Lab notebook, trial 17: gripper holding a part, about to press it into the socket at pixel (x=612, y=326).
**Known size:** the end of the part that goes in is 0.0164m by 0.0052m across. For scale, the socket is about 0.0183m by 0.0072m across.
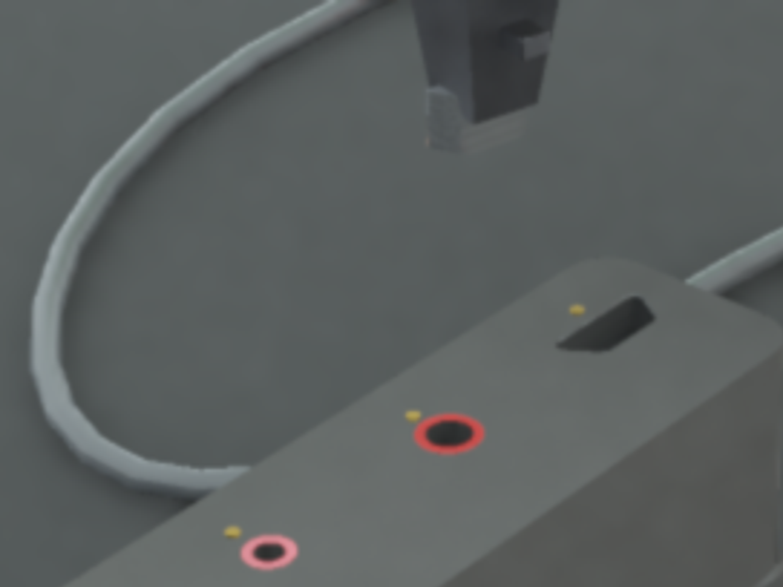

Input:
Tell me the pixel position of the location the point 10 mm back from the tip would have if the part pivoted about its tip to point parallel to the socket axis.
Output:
(482, 72)

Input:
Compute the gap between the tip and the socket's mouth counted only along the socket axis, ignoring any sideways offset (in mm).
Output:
28.6 mm

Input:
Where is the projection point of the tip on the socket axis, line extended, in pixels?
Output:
(611, 149)

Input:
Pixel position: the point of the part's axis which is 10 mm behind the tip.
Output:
(484, 72)

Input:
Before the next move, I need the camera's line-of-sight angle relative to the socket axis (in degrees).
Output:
59°

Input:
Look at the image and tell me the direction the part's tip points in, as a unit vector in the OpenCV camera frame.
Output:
[-0.02, 0.76, 0.65]

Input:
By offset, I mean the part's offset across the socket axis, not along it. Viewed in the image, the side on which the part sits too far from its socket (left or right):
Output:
Left

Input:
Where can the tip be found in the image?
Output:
(484, 138)

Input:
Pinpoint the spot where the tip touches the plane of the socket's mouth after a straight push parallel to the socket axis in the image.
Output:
(490, 315)

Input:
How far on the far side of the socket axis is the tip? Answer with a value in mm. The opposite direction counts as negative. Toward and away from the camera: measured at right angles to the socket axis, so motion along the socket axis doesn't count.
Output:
3.7

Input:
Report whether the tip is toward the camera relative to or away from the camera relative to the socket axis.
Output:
away

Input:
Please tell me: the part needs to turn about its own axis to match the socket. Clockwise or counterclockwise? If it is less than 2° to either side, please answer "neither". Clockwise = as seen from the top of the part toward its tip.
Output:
counterclockwise
